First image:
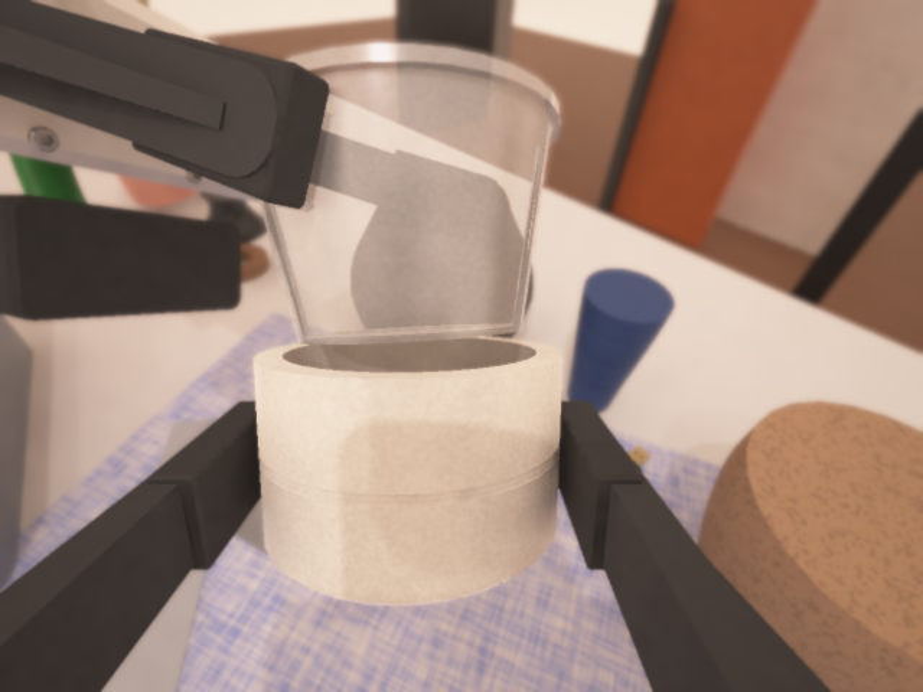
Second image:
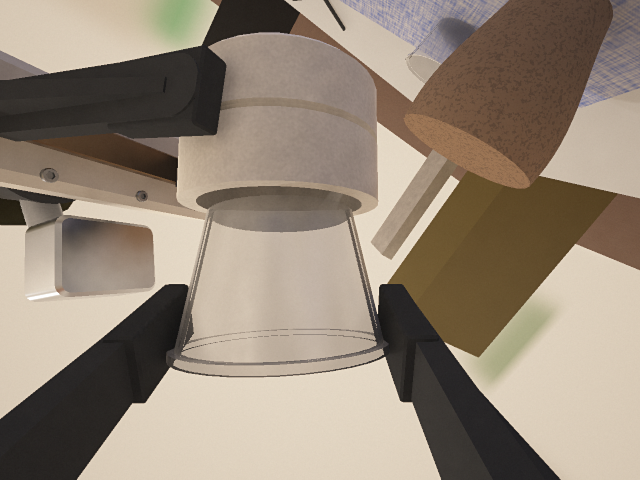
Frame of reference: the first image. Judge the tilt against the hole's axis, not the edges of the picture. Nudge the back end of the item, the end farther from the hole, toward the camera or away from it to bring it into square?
Toward the camera

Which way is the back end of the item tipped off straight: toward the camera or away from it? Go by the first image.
The back end is tipped away from the camera.

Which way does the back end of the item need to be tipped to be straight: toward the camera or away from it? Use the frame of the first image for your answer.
The back end needs to be tipped toward the camera.

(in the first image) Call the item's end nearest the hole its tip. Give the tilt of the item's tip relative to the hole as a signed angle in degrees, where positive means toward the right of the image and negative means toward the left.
+3°
